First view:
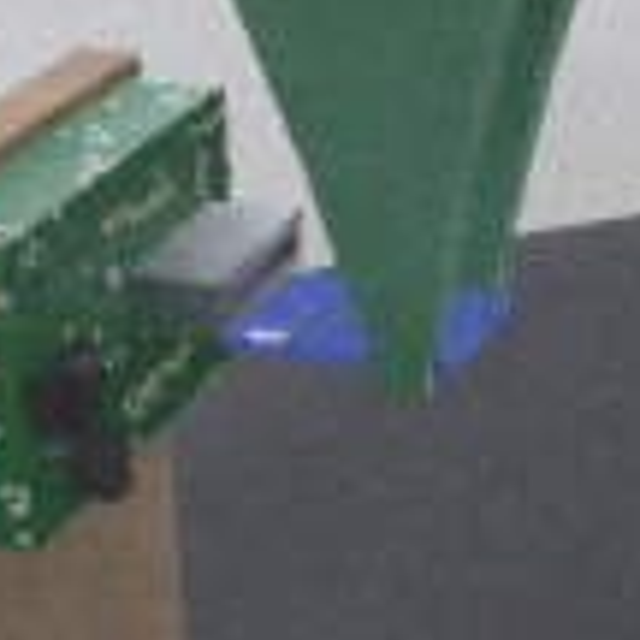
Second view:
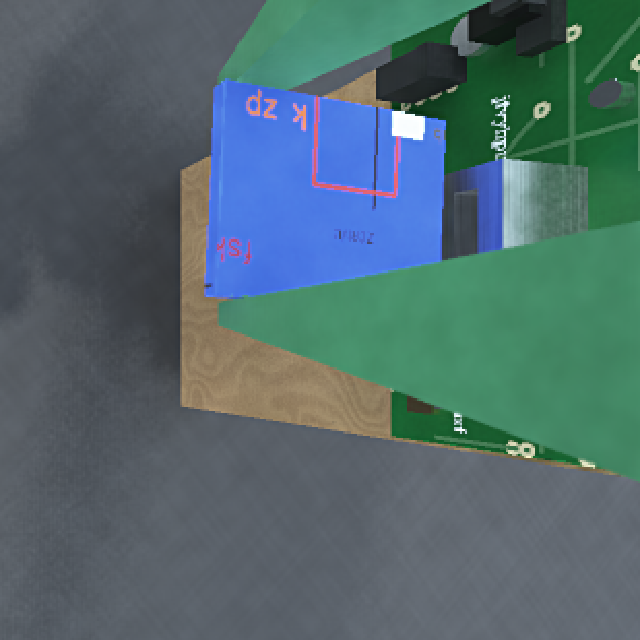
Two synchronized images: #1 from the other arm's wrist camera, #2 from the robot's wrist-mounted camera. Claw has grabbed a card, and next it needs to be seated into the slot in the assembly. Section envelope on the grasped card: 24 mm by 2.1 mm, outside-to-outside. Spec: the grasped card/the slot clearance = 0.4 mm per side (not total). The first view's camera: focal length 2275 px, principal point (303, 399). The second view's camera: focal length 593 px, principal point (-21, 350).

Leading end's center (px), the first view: (259, 308)
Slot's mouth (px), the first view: (262, 272)
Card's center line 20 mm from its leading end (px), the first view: (395, 324)
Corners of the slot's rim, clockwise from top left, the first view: (227, 296), (294, 232), (295, 251), (228, 315)
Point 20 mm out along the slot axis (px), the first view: (398, 286)
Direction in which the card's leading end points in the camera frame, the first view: [-0.91, -0.12, 0.40]
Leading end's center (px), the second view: (434, 219)
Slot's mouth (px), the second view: (466, 290)
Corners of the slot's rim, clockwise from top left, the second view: (454, 193), (478, 187), (478, 390), (454, 388)
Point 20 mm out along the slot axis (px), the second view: (332, 286)
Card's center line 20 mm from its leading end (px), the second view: (302, 201)
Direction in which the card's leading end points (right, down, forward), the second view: [0.97, 0.05, 0.25]
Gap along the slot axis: 3 mm
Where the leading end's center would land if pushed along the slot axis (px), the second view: (454, 220)
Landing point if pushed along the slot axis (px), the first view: (238, 306)
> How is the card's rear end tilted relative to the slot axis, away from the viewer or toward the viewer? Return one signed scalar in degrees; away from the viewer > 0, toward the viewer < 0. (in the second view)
-0.4
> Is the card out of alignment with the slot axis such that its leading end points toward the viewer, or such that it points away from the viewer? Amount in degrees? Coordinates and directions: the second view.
0.4° away
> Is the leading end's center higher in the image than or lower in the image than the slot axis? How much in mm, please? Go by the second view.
9 mm higher
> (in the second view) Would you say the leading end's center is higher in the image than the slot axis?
Yes
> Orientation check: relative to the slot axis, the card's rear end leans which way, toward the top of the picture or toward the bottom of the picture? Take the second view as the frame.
Up
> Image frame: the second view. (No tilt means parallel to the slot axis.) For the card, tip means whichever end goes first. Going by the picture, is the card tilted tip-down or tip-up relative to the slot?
tip-down
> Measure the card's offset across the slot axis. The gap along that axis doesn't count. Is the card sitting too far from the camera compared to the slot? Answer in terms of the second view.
Yes
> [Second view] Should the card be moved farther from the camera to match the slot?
No
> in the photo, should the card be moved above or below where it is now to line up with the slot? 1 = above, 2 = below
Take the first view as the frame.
1
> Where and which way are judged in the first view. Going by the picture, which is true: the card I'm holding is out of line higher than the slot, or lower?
lower
